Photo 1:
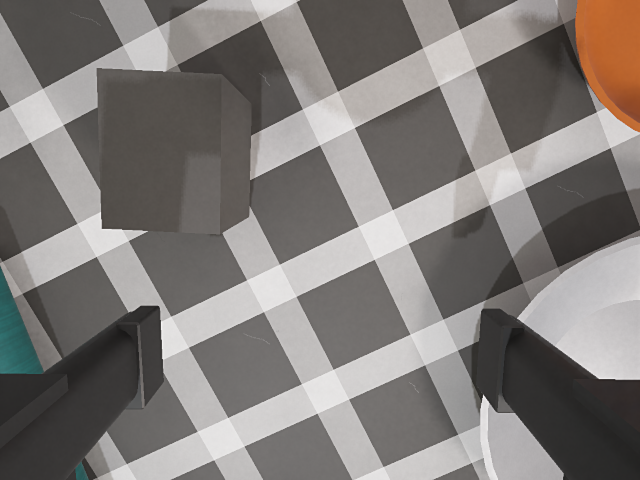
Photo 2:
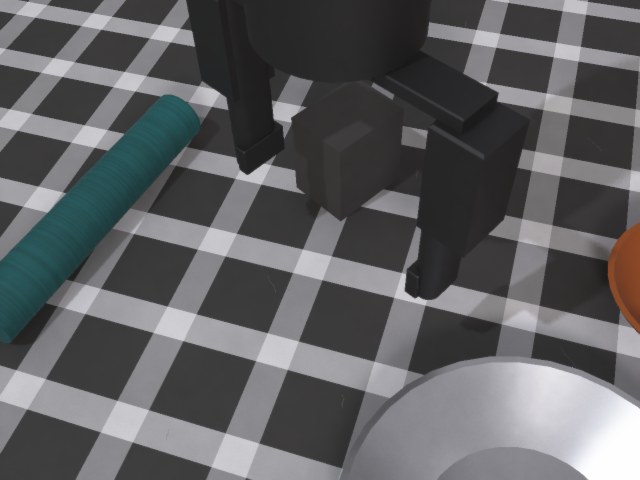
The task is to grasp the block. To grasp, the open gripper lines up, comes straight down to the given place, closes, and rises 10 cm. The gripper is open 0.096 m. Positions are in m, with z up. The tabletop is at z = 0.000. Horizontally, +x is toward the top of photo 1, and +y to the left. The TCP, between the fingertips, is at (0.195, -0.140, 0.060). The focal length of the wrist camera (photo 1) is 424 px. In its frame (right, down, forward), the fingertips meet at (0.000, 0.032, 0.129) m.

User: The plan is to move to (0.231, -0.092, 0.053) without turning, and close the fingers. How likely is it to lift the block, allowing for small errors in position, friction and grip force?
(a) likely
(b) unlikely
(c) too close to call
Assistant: c

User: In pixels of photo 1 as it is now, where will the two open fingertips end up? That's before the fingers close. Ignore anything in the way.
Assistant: (9, 226) and (321, 229)
